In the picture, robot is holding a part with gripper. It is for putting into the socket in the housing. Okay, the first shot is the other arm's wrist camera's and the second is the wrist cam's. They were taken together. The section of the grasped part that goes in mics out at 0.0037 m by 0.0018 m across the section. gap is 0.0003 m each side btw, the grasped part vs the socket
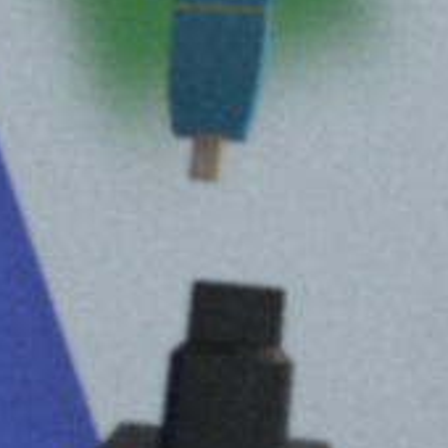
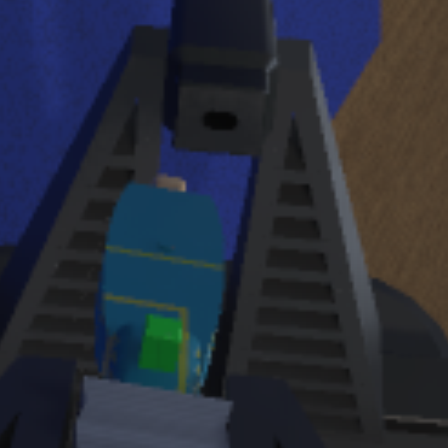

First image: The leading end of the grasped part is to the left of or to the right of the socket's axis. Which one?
Left

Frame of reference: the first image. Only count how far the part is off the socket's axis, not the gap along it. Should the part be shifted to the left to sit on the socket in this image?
No

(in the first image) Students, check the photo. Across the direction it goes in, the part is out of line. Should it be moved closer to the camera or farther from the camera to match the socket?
Farther

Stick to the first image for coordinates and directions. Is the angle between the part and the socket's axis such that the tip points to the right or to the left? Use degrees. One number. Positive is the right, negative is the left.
0

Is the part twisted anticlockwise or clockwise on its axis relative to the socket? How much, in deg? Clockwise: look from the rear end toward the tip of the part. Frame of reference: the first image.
Hard to tell from this view: somewhere between 30° clockwise and 1° clockwise. A closer look or another angle would help.

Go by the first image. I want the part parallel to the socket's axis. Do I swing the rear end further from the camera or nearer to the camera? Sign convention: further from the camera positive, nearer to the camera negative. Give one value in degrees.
0
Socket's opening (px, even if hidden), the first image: (238, 287)
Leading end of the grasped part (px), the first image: (203, 179)
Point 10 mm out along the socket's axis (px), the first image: (247, 200)
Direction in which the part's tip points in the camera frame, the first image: [-0.09, 0.95, -0.31]
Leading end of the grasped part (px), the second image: (168, 183)
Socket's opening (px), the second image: (219, 120)
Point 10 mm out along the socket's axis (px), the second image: (219, 159)
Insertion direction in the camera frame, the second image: [0.03, -0.25, 0.97]
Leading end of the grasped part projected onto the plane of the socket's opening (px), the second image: (172, 138)
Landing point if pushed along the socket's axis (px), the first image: (192, 279)
